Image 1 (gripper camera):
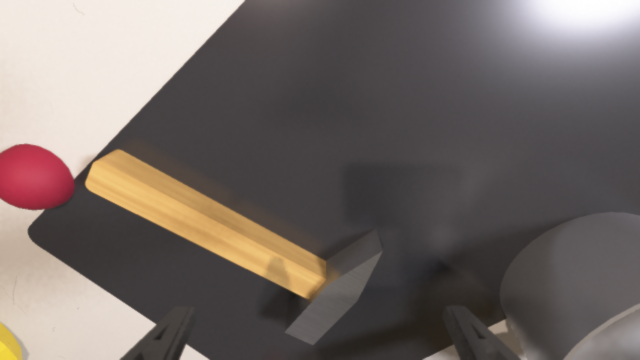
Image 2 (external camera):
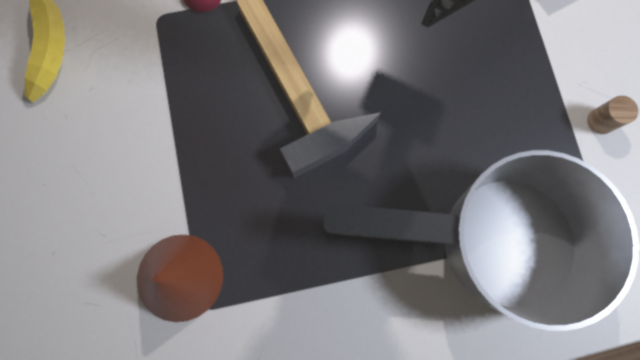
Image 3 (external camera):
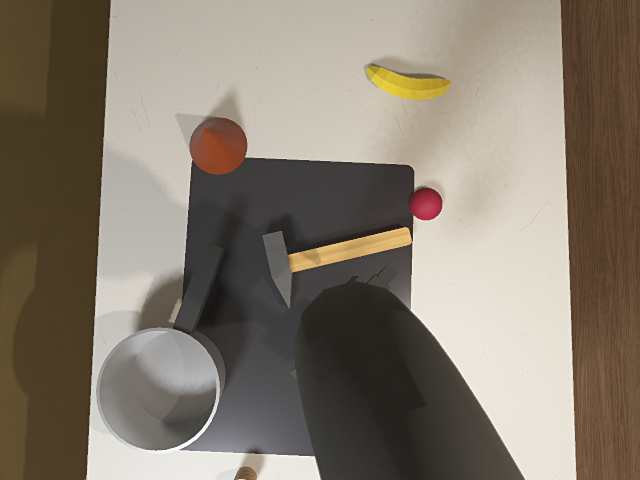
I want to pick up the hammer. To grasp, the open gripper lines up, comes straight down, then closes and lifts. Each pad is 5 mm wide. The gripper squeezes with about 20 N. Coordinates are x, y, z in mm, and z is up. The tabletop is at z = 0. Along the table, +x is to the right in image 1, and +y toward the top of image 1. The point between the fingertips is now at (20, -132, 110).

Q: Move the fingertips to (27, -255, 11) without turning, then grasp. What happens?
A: It slips out as the fingers close.

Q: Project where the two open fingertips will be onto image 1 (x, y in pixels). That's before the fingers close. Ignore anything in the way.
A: (280, 324) and (378, 324)

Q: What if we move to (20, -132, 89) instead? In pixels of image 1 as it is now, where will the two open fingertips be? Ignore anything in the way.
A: (216, 266) and (422, 265)

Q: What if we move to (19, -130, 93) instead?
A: (210, 270) and (425, 269)

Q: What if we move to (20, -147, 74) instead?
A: (232, 271) and (407, 270)

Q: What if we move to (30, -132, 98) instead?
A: (240, 285) and (461, 285)

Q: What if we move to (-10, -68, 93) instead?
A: (64, 89) and (349, 88)
